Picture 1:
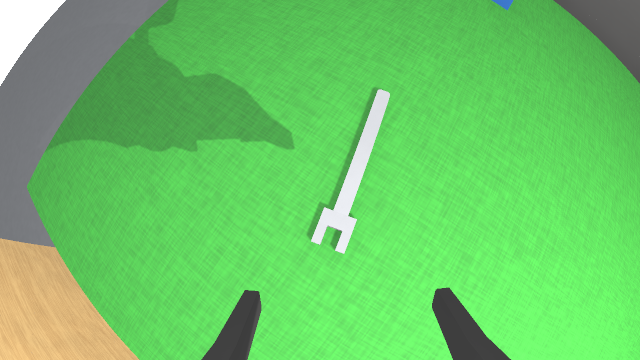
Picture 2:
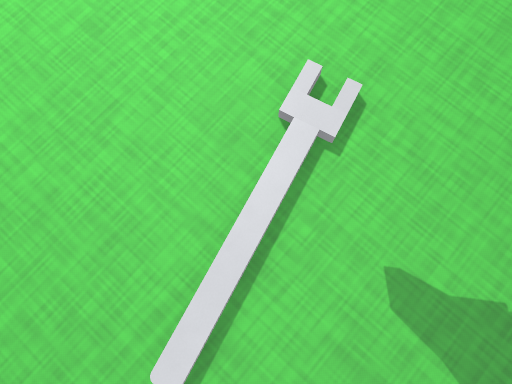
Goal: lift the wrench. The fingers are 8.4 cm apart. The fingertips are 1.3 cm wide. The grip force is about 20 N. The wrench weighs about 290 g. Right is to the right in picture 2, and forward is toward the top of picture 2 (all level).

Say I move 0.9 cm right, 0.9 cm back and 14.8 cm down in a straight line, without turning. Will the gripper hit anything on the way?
No
